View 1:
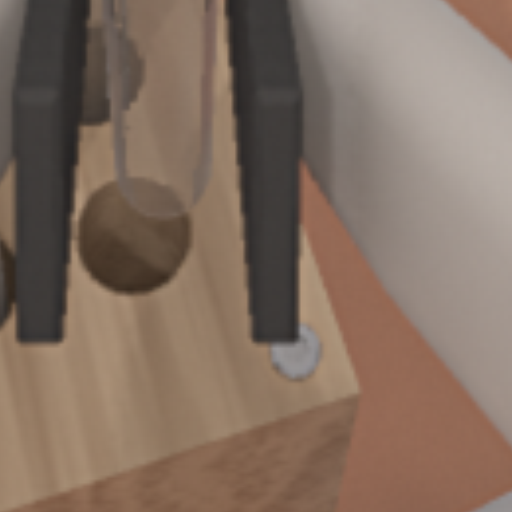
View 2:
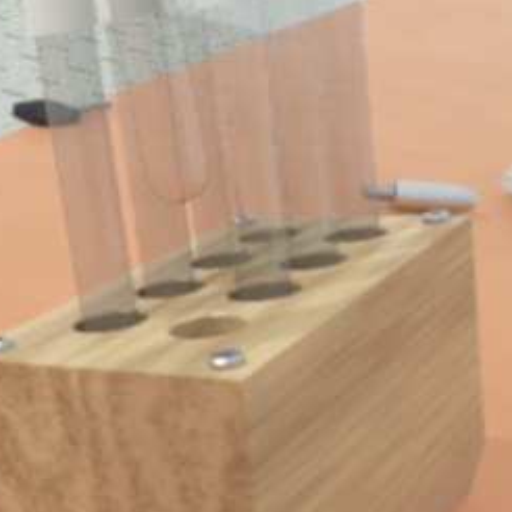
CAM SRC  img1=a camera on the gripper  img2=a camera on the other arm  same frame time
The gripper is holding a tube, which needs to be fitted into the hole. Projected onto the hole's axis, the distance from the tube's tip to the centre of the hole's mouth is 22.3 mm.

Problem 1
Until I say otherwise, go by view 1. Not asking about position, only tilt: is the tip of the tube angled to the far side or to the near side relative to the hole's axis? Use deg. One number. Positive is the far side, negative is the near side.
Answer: 5.0
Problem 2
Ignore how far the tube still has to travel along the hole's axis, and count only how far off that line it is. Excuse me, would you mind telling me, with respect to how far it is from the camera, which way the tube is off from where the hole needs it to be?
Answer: Too near the camera
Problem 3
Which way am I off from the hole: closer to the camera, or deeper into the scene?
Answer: Closer to the camera.
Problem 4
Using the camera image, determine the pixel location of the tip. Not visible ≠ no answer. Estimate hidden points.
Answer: (163, 181)
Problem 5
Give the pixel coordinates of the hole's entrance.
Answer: (132, 231)
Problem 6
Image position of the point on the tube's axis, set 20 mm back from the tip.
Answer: (161, 101)
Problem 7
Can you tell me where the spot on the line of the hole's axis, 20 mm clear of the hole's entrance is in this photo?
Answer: (130, 148)
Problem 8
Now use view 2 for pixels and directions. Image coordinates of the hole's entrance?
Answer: (207, 325)
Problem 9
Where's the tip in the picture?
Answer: (183, 201)
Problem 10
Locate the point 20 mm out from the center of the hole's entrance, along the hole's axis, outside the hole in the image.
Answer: (192, 207)
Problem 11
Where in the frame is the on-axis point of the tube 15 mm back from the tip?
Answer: (164, 106)
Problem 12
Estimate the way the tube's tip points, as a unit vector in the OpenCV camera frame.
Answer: [0.22, 0.91, 0.34]
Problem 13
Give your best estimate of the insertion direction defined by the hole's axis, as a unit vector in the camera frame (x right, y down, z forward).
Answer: [0.15, 0.94, 0.30]
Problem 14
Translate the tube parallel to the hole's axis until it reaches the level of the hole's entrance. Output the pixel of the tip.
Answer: (202, 336)
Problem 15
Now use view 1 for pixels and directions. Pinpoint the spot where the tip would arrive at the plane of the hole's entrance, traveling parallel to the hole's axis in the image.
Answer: (163, 274)
